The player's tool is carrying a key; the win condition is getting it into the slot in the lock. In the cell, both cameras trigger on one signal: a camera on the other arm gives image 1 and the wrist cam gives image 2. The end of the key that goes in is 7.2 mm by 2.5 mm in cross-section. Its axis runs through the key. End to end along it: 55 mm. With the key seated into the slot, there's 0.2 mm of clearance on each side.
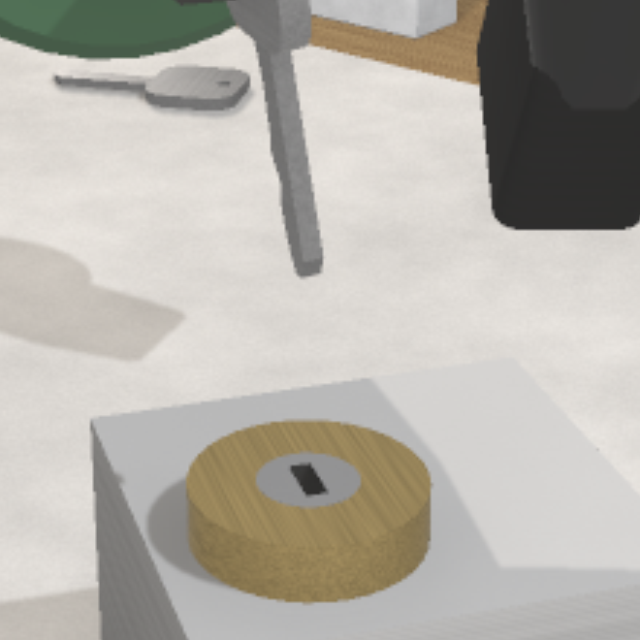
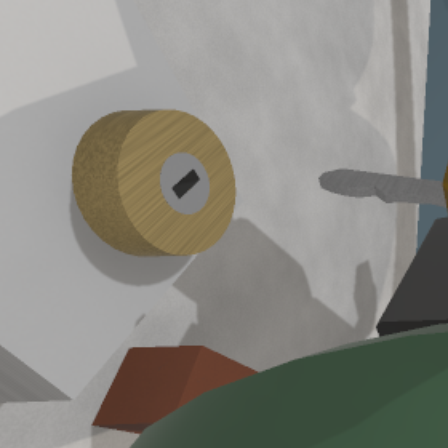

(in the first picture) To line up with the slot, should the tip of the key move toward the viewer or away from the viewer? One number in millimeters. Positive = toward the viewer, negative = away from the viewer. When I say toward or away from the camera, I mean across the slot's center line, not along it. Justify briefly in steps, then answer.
The first picture: leading end at (308, 273), slot at (308, 479)
The second picture: leading end at (322, 180), slot at (186, 183)
Let g be the gap along the axis, d the offset away from the first picture's camera, and s the offset to the right in the first picture
s ≈ 0.0 mm
In the first picture it looks 24.6 mm out along the axis: 0.86 g + 0.51 d = 24.6
In the second picture it looks 22.6 mm out along the axis: 0.79 g - 0.59 d - 0.16 s = 22.6
Solving: g = 28.6 mm, d = 0.0 mm
Answer: 0.0
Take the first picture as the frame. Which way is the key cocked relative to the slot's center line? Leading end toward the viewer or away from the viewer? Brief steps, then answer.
If it were straight, the key would be seen about 65° from end-on
It's seen about 68° from end-on
Its back end leans 68 - 65 = 3° away from the viewer, so its leading end points toward the viewer
Answer: toward
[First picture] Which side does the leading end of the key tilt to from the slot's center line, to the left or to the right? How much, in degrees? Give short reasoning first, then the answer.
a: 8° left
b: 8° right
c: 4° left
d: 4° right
Leading end at (308, 273)
30 mm back along its center line: (269, 35)
If it were straight, that would be at (308, 35)
The difference has a component of 38.7 px to the left
At about 8.71 px/mm, that's 38.7 / 8.71 = 4.4 mm
Its back end leans asin(4.4 / 30) = 8° that way, so its leading end points to the right
Answer: b
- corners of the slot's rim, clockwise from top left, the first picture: (288, 466), (310, 463), (328, 493), (306, 496)
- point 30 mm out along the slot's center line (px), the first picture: (308, 263)
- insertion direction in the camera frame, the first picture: [0.03, 0.92, 0.38]
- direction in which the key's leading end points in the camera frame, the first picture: [0.17, 0.93, 0.33]
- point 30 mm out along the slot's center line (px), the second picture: (328, 180)
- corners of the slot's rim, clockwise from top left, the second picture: (171, 188), (193, 168), (200, 179), (179, 199)
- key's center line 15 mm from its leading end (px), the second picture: (391, 189)
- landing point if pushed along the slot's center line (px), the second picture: (186, 183)
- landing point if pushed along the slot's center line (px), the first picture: (308, 479)
